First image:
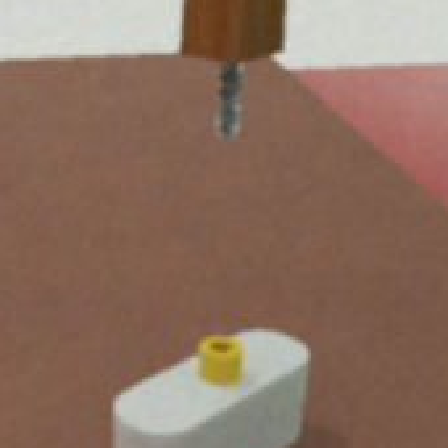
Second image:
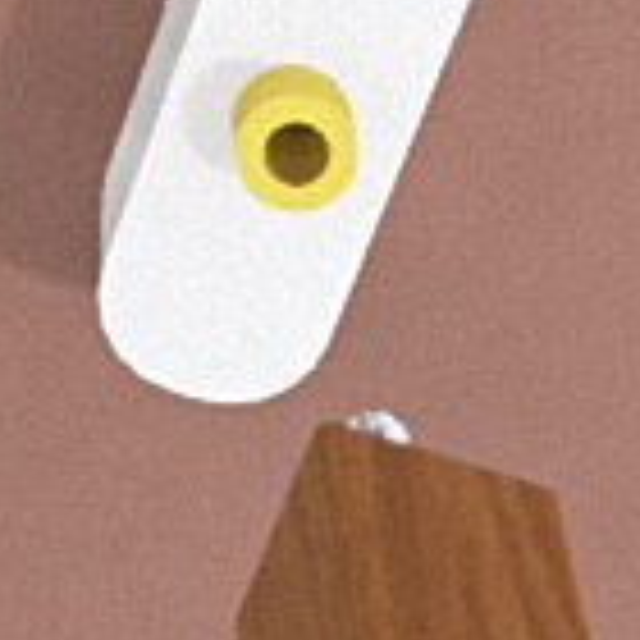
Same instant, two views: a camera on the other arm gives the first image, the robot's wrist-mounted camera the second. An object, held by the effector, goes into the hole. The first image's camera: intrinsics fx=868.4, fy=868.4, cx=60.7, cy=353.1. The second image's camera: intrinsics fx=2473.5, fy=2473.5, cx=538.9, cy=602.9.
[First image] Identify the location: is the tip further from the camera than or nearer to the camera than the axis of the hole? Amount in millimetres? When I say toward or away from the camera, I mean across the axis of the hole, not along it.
further, 2.6 mm

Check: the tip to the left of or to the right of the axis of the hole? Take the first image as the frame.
left

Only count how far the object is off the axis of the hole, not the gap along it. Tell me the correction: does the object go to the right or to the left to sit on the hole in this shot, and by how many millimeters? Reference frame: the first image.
To the right, 2.1 millimeters
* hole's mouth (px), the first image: (221, 346)
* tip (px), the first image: (226, 134)
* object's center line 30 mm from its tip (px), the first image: (233, 18)
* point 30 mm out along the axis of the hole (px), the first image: (227, 256)
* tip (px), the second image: (373, 441)
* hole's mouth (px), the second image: (297, 154)
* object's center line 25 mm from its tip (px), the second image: (400, 588)
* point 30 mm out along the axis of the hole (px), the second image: (314, 263)
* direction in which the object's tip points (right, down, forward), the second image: [-0.14, -0.50, 0.85]
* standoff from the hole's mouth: 65.0 mm
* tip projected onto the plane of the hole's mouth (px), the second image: (323, 170)
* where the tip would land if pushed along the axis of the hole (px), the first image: (214, 342)
